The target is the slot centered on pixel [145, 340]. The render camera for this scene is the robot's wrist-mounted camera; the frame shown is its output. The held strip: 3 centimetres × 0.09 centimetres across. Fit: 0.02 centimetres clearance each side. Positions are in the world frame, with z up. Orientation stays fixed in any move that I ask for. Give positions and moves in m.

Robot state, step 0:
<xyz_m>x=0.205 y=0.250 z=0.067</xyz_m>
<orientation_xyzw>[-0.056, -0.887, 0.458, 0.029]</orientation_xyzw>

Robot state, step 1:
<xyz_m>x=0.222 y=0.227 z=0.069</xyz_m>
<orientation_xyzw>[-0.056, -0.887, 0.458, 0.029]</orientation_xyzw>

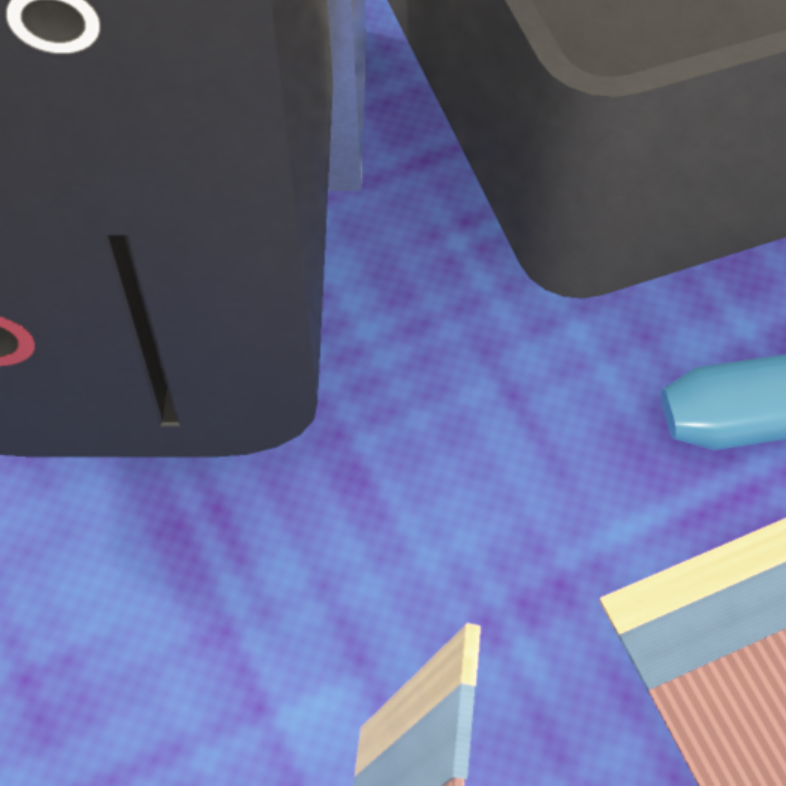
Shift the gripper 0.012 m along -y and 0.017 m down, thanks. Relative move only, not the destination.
x=0.000 y=-0.012 z=-0.017
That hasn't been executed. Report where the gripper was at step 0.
x=0.205 y=0.250 z=0.067
